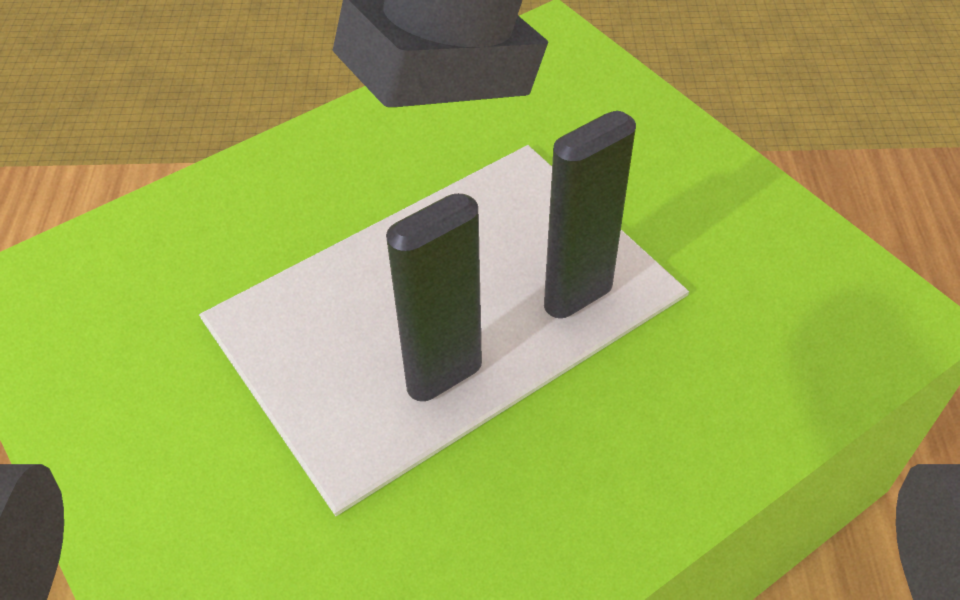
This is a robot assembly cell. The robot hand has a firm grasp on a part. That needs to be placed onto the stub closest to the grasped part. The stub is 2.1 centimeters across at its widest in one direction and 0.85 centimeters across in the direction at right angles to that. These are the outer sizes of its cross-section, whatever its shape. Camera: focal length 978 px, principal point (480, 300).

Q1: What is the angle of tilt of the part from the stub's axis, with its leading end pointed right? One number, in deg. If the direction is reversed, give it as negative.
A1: -18
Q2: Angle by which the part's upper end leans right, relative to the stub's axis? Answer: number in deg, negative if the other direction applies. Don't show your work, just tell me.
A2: 18
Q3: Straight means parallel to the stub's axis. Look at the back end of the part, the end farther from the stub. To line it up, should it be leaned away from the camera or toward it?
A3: Toward it
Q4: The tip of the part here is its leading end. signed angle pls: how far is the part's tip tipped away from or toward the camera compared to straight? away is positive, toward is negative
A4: -11°
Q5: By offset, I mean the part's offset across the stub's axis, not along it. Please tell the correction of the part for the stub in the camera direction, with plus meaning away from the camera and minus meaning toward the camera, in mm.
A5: -1.4 mm
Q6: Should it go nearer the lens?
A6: Yes
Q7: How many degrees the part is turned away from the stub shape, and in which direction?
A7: 2° clockwise
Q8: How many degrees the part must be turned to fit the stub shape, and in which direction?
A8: 2° counterclockwise
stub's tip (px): (432, 214)
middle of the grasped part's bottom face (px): (433, 73)
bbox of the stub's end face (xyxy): [395, 194, 467, 235]
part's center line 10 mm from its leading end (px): (448, 21)
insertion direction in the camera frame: [0.01, 0.62, 0.79]
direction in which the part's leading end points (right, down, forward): [-0.28, 0.74, 0.61]
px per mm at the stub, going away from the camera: 3.6
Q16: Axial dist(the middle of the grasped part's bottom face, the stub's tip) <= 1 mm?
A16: no
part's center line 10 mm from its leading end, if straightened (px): (430, 25)
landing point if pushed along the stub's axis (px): (442, 208)
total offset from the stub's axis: 2.6 mm
